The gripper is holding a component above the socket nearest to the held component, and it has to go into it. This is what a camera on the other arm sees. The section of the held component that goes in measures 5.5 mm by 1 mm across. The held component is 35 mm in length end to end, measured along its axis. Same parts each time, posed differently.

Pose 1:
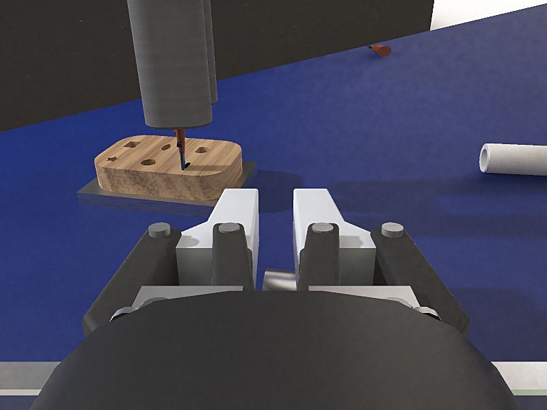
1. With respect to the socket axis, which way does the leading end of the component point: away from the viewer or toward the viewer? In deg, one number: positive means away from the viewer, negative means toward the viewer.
3.4
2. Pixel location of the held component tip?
(183, 167)
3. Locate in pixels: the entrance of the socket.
(186, 165)
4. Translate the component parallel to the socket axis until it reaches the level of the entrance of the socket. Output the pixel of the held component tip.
(183, 168)
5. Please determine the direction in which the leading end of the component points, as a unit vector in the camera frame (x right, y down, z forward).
[-0.03, 0.85, 0.53]

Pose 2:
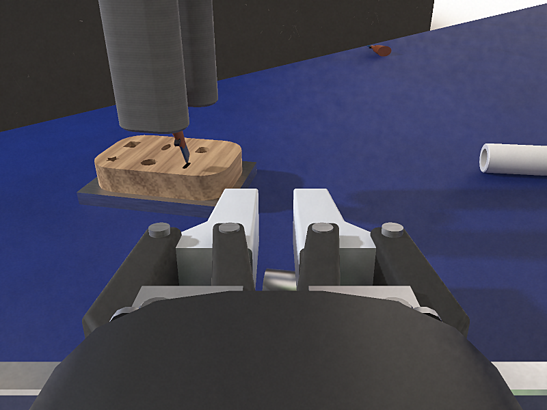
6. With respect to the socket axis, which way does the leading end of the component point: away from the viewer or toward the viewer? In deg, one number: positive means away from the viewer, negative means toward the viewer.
18.1
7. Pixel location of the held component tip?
(187, 158)
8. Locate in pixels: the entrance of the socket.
(186, 165)
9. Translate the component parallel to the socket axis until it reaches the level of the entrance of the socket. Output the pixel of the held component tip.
(188, 168)
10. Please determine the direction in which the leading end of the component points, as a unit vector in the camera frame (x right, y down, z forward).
[0.14, 0.65, 0.75]

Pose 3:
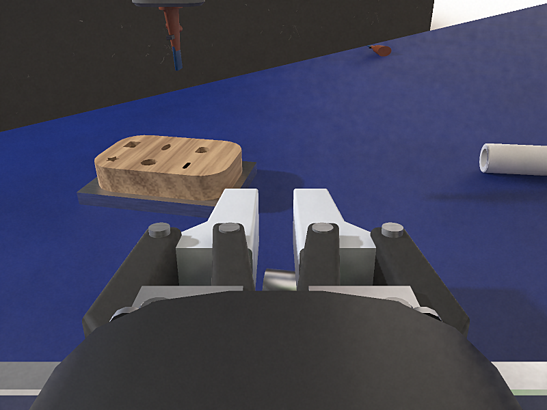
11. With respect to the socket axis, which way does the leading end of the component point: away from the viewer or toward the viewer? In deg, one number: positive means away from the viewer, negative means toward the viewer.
-0.4
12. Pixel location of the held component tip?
(179, 69)
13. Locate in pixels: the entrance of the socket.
(186, 165)
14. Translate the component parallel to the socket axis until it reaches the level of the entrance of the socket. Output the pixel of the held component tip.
(188, 163)
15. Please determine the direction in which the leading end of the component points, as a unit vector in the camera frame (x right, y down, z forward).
[0.03, 0.88, 0.48]

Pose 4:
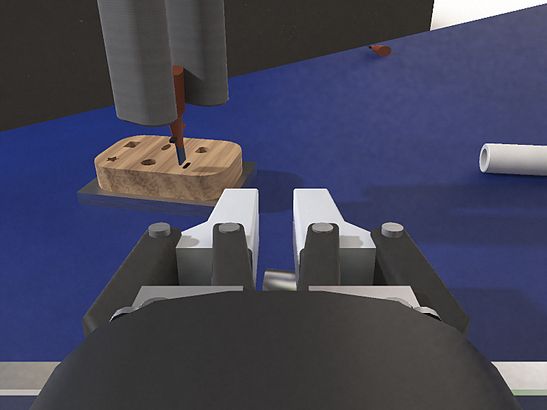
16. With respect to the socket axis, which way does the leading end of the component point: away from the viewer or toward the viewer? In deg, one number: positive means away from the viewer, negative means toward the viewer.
6.4
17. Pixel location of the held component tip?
(182, 162)
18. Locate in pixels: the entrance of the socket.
(186, 165)
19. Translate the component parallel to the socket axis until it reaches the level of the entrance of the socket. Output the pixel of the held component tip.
(183, 169)
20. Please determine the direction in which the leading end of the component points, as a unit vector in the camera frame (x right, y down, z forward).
[0.03, 0.81, 0.58]

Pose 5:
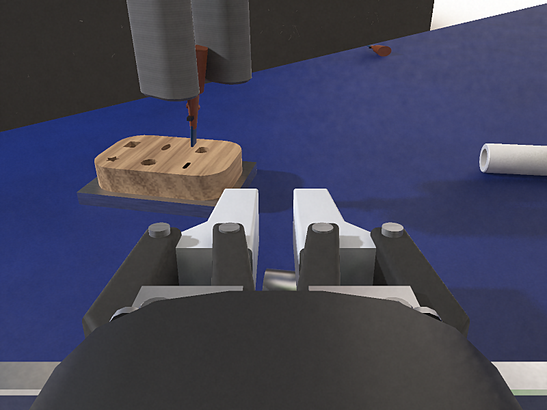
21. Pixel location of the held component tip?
(193, 144)
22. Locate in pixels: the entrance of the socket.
(186, 165)
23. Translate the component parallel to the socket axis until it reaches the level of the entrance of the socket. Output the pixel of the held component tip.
(195, 168)
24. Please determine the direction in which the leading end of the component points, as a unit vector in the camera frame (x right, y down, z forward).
[-0.08, 0.88, 0.48]

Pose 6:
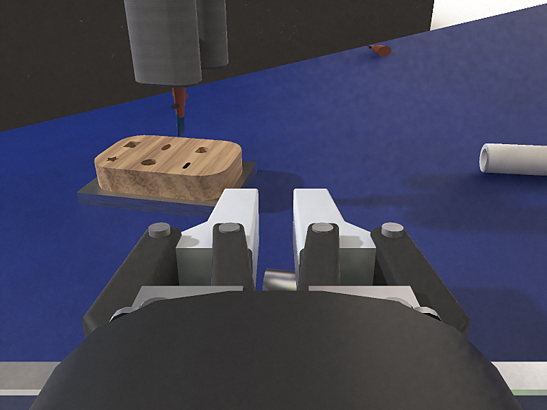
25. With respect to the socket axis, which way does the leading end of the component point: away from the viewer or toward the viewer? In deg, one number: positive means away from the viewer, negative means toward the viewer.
-1.7
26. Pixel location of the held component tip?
(181, 133)
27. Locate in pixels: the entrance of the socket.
(186, 165)
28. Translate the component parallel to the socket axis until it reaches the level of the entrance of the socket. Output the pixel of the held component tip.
(184, 167)
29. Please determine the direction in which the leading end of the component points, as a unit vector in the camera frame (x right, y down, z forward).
[-0.05, 0.89, 0.44]

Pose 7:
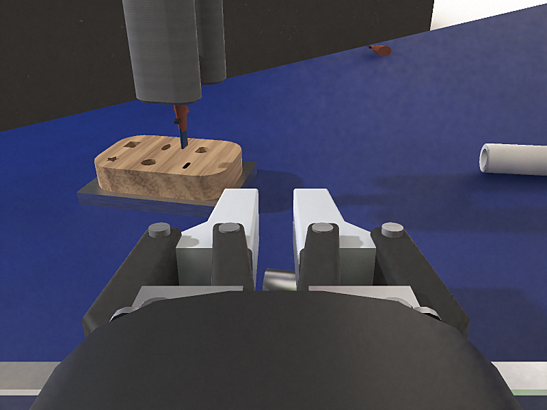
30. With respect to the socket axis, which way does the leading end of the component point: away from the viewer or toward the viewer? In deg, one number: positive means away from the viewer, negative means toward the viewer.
0.0
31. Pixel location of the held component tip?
(184, 146)
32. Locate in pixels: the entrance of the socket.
(186, 165)
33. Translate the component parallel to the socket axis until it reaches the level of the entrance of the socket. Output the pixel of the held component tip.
(186, 165)
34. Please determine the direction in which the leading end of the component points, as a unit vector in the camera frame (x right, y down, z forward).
[0.00, 0.88, 0.48]

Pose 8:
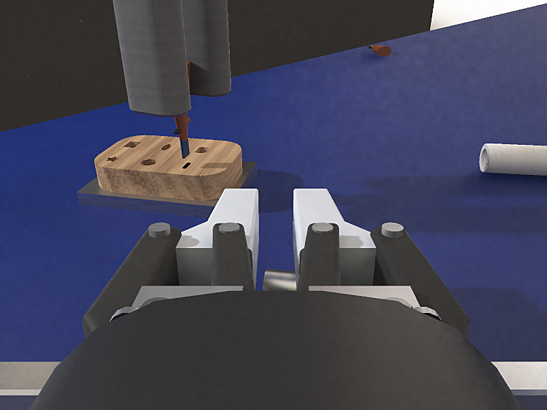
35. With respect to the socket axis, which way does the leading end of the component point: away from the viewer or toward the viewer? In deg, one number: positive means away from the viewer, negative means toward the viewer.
0.3
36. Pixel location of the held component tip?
(186, 156)
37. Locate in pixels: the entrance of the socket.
(186, 165)
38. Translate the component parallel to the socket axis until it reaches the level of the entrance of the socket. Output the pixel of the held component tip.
(187, 165)
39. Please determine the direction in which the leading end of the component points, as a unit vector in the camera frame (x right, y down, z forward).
[0.02, 0.87, 0.49]
